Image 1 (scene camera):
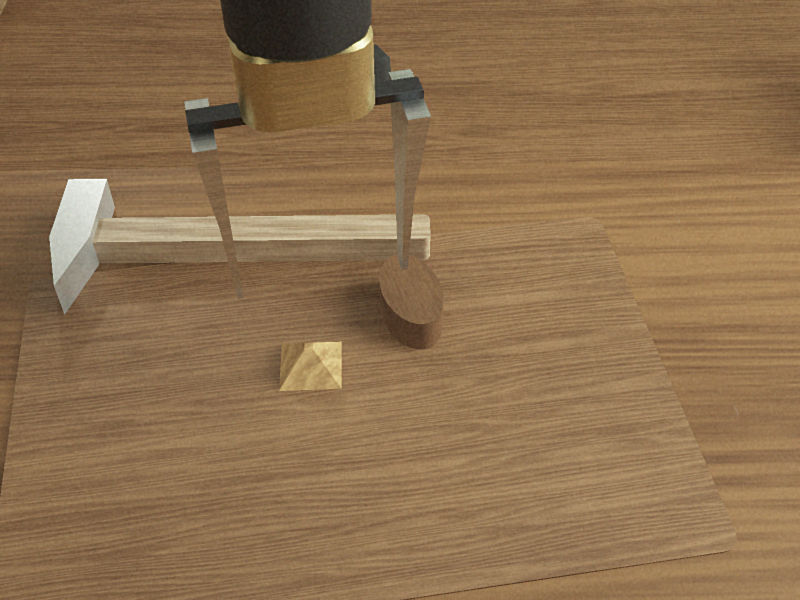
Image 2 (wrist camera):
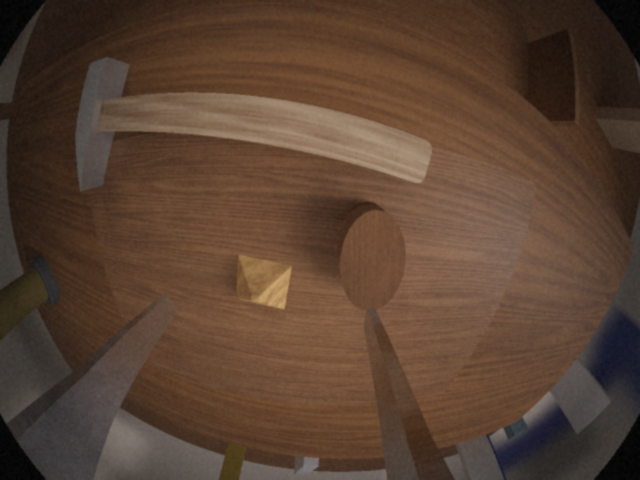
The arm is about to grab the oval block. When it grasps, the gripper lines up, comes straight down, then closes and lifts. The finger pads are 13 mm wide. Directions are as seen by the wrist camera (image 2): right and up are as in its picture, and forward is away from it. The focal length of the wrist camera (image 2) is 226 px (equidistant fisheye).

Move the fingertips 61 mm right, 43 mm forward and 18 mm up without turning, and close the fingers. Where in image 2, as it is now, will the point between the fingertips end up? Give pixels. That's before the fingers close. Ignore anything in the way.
(371, 265)

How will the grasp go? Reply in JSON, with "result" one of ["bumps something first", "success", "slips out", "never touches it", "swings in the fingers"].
{"result": "success"}
